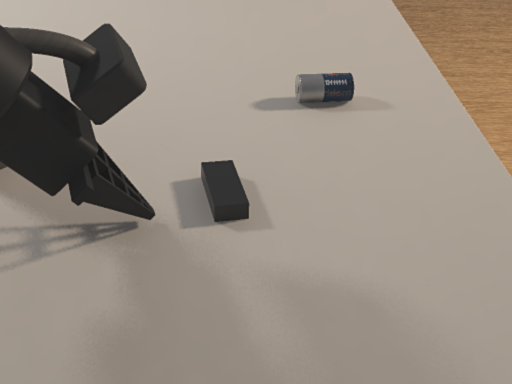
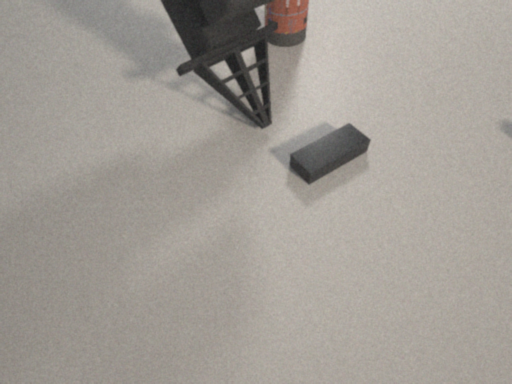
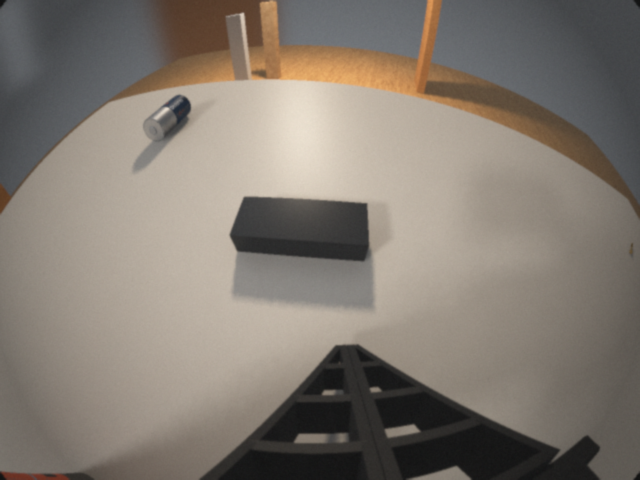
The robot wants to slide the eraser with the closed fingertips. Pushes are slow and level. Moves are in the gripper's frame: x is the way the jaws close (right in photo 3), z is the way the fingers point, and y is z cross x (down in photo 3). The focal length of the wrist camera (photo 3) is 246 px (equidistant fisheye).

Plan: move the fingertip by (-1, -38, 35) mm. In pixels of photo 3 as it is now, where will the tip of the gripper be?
(336, 234)

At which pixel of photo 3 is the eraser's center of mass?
(301, 227)

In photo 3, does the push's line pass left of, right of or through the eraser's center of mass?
Right of it

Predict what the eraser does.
It slides, and turns counterclockwise by about 15° (seen from above).
